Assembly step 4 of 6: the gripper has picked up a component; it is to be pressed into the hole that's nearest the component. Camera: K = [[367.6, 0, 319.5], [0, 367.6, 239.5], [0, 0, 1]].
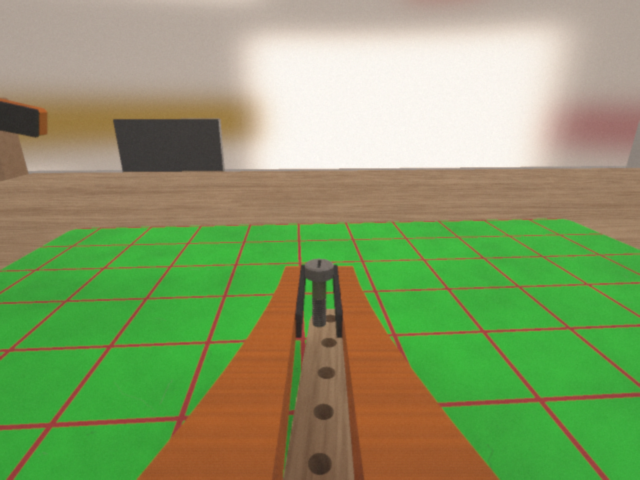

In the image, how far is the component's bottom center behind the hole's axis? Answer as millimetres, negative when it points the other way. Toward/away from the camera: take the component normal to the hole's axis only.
-1.3
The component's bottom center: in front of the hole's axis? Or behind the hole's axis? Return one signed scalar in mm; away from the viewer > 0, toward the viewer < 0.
-1.3
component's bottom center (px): [319, 323]
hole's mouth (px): [328, 342]
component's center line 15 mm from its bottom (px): [319, 292]
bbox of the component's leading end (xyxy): [312, 320, 326, 327]
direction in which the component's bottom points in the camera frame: [0.00, 0.94, 0.35]
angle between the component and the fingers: 89.8 deg
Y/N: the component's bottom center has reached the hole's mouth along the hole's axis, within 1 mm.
no
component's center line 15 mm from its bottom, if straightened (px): [319, 292]
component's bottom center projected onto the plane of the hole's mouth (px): [319, 344]
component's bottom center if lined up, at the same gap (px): [328, 322]
